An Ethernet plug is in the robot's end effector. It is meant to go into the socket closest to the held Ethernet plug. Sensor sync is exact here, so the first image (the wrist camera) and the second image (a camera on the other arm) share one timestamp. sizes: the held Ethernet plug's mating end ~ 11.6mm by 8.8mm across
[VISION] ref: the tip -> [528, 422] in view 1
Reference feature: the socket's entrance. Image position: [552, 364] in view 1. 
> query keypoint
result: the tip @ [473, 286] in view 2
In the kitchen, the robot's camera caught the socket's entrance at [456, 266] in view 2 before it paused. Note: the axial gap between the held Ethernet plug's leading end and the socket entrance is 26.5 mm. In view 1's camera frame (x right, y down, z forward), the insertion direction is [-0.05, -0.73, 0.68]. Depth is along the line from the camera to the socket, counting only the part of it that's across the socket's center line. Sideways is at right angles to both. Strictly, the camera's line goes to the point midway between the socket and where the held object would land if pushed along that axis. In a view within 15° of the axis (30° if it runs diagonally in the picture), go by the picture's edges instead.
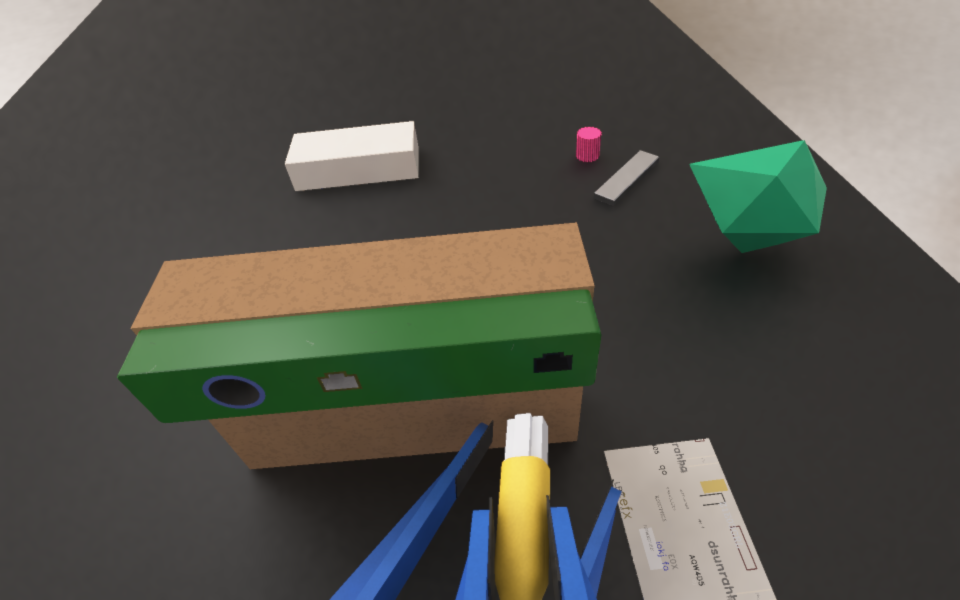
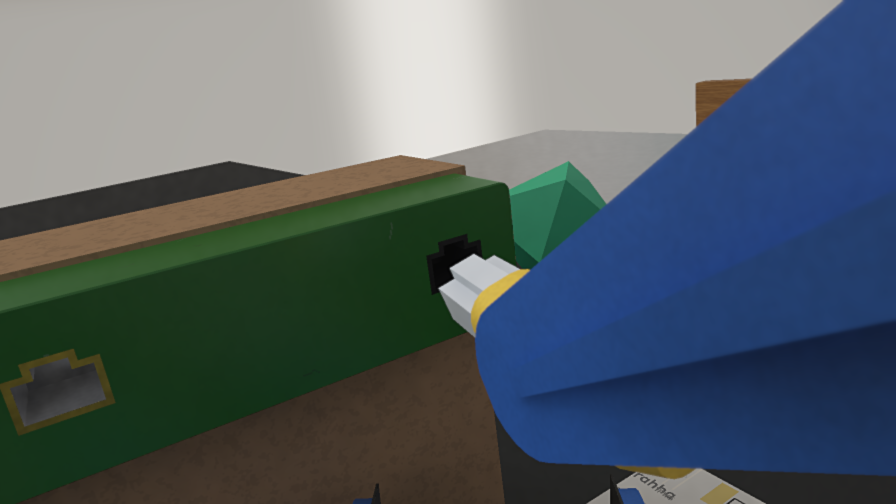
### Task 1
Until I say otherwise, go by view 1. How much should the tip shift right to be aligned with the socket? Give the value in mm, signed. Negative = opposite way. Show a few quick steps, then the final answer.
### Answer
Tip at [528, 422], socket at [552, 364]
Gap along the axis ≈ 26.5 mm
Pushed straight in, it lands at [519, 357]
Its miss has a component of 31.9 px left
Scale that way ≈ 2.78 px/mm
Offset = 31.9 / 2.78 = 11.5 mm
So: +11.5
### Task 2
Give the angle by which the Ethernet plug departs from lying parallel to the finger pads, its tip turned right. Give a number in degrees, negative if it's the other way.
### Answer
+6
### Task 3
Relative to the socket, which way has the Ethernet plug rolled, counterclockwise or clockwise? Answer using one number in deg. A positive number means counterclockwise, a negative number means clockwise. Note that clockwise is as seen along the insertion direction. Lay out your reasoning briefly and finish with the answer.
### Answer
Across its tip, its midline runs from [511, 424] to [545, 420]
Matched to the socket, that would run from [510, 421] to [546, 423]
So it's rolled about 17° counterclockwise
So: +17
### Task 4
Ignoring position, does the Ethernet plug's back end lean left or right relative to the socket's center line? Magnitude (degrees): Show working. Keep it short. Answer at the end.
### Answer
Tip at [528, 422]
50 mm back along its center line: [520, 590]
If it were straight, that would be at [550, 591]
The difference has a component of 29.2 px left
At about 3.83 px/mm, that's 29.2 / 3.83 = 7.6 mm
Its back end leans asin(7.6 / 50) = 9° that way, so its tip points right
So: 9 degrees left
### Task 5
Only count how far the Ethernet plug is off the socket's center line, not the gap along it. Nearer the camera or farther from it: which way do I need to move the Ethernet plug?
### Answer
Farther from it.
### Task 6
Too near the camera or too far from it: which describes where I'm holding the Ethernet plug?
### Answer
Too near the camera.
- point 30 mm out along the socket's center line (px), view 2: [541, 302]
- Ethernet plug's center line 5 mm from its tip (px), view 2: [485, 295]
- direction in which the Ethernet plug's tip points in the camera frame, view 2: [-0.37, -0.23, 0.90]
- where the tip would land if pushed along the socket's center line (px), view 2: [404, 255]
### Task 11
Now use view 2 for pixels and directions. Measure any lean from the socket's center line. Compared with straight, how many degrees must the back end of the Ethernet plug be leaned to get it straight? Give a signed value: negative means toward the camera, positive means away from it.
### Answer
+7°
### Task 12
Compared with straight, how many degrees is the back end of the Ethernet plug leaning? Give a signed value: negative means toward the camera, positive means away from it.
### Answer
-7°
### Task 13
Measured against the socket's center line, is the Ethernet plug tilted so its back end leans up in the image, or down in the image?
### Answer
down
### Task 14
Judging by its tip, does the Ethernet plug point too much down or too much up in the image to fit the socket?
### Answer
up
